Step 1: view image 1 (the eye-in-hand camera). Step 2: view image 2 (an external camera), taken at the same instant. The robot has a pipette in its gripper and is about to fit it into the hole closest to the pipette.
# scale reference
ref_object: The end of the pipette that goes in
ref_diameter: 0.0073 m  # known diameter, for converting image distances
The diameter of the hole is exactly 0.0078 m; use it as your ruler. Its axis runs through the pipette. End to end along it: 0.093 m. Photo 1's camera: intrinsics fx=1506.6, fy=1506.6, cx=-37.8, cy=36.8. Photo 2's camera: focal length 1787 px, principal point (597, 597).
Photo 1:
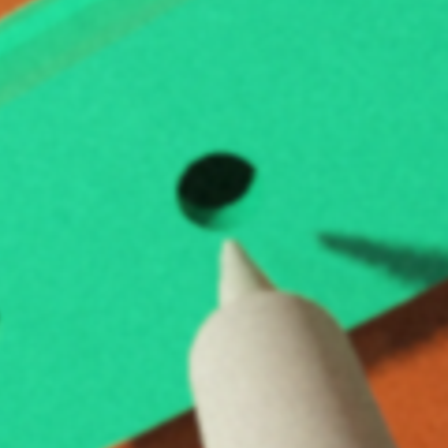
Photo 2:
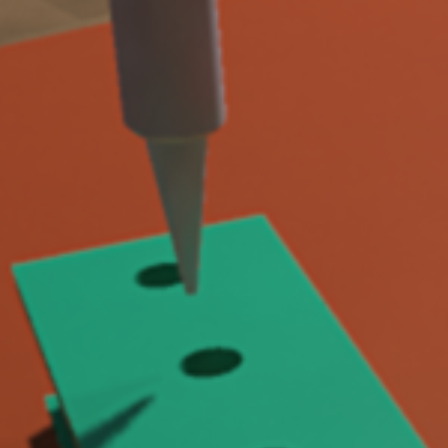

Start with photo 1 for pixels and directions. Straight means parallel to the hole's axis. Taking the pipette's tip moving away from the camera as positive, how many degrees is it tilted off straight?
5°

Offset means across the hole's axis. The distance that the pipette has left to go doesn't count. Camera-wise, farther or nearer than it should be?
Farther

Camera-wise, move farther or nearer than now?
Nearer
